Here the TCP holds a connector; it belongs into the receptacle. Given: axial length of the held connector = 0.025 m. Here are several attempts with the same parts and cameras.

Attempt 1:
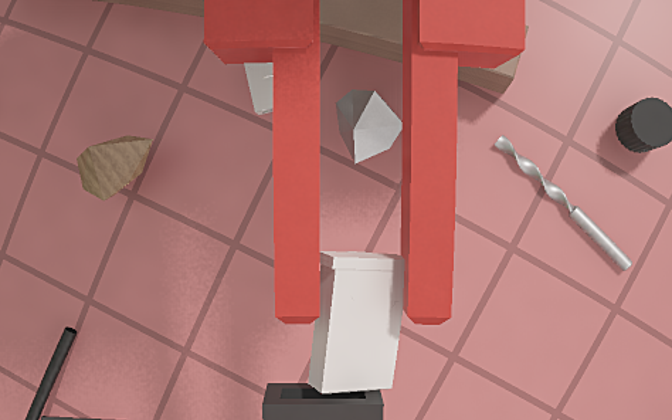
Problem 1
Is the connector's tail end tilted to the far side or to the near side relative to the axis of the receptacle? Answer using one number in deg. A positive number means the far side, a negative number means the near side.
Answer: -1
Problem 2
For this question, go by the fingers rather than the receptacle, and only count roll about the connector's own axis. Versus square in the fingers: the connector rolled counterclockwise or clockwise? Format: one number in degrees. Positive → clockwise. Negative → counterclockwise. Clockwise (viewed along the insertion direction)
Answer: -27
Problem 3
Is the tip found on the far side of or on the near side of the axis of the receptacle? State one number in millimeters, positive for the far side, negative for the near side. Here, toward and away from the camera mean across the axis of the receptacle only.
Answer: 1.1
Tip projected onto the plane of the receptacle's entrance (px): (350, 391)
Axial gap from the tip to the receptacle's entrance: 0.9 mm

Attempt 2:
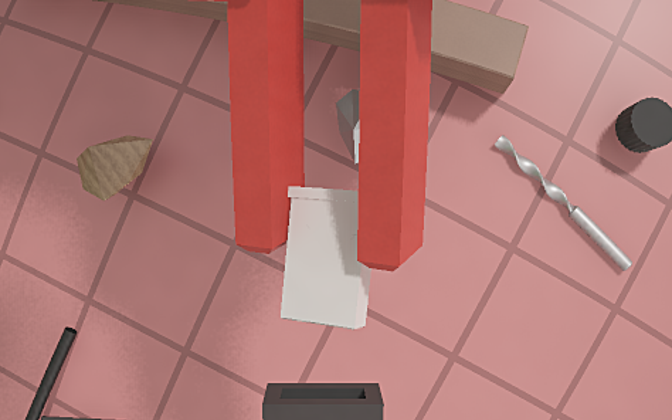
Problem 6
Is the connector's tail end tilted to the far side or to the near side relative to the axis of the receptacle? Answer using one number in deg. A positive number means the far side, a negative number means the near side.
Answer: 5
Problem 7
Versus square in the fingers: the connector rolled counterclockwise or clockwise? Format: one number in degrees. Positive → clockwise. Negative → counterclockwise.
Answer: 1
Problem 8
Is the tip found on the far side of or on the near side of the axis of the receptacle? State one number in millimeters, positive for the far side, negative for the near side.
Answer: 4.5
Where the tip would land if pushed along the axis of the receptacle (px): (322, 385)
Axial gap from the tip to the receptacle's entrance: 12.3 mm

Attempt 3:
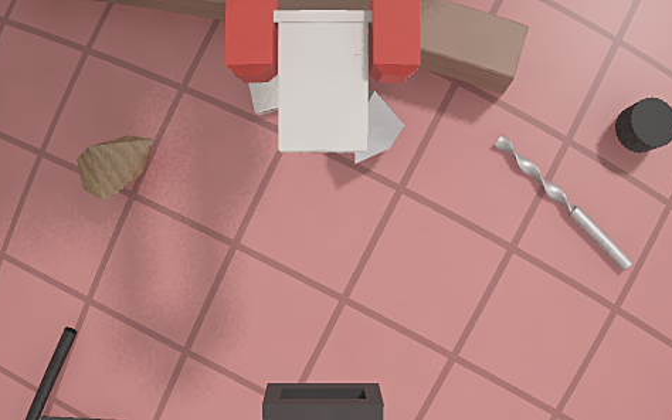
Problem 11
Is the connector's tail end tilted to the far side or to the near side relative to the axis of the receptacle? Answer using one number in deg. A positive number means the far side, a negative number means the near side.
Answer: 0
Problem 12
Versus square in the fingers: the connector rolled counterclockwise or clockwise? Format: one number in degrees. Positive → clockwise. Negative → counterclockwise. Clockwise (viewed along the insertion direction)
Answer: 0
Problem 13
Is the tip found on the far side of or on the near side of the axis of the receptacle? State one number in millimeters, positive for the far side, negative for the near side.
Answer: 0.0
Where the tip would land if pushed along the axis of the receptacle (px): (323, 393)
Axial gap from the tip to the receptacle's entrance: 43.9 mm

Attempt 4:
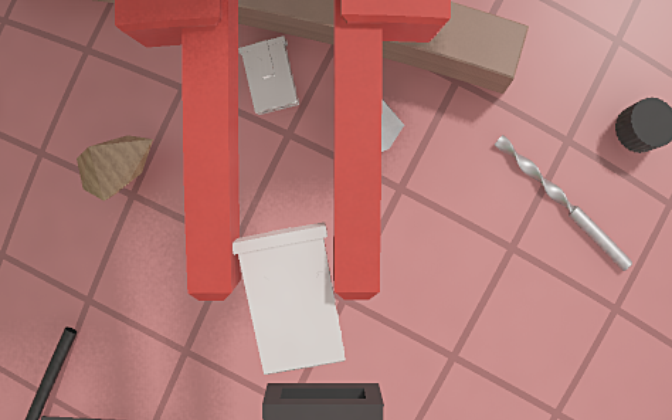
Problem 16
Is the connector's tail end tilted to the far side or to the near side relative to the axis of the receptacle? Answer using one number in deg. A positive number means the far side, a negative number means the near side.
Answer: -2
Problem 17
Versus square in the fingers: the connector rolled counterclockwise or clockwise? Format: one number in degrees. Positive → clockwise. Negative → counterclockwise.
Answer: 0
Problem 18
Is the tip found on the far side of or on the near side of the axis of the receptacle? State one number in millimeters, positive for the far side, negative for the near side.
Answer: 1.0
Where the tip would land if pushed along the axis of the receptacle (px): (305, 391)
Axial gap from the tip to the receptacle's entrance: 5.4 mm

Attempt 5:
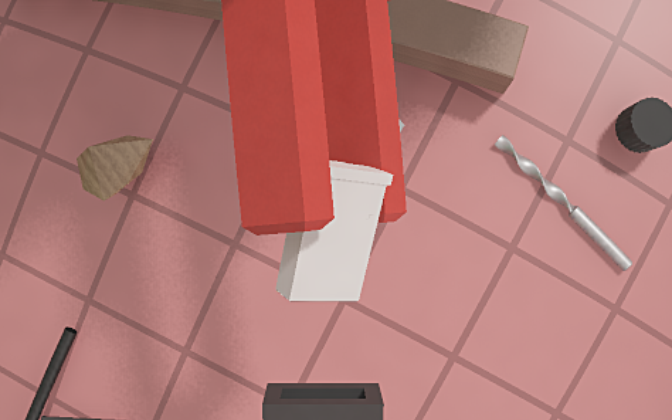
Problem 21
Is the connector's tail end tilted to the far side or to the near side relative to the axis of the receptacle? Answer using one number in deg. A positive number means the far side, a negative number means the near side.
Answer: -8
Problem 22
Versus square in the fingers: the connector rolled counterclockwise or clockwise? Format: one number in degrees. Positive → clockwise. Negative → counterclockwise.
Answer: 21
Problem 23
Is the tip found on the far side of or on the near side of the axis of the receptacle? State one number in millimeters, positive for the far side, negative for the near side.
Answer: 4.3
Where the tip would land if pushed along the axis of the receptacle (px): (317, 386)
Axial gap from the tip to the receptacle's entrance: 17.4 mm

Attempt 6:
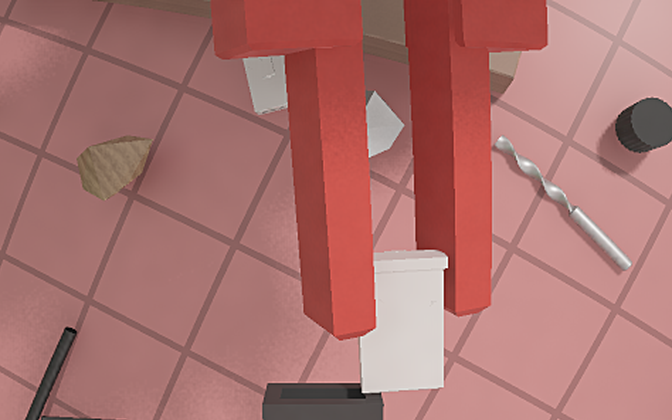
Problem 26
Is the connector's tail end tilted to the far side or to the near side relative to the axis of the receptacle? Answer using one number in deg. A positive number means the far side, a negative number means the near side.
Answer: -7
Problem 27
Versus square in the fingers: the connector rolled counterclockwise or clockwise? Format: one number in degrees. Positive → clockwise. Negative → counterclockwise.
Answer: 21
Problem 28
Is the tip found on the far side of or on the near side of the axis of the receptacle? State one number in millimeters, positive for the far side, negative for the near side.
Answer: 1.4
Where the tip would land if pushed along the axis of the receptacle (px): (401, 392)
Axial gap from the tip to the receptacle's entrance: 1.3 mm

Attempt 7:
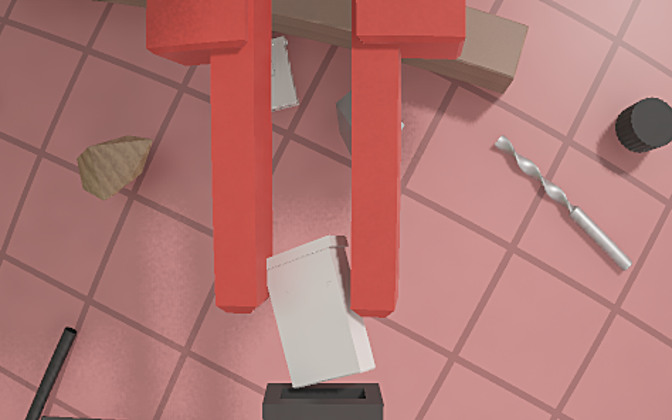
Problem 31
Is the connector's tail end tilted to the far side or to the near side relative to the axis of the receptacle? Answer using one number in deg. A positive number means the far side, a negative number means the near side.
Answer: 16
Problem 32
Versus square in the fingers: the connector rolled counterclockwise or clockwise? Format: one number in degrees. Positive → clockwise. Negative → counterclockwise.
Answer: 25
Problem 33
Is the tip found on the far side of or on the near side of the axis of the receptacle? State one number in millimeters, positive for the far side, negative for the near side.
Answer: -0.4
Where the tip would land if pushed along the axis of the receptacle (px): (334, 394)
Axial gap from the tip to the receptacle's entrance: 2.9 mm

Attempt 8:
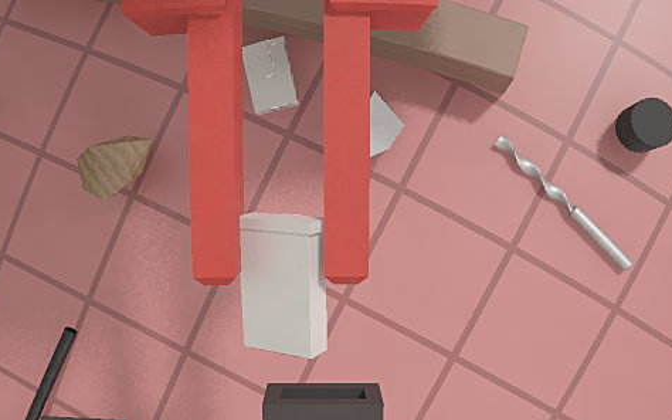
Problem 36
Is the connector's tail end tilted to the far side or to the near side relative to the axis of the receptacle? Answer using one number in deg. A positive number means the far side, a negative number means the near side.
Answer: -5
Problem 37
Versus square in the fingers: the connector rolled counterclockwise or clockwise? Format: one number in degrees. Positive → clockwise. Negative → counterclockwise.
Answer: 32
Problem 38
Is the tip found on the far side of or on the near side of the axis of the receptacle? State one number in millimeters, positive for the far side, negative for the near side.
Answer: 3.4
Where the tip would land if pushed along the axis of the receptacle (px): (285, 387)
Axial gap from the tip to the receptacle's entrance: 7.7 mm
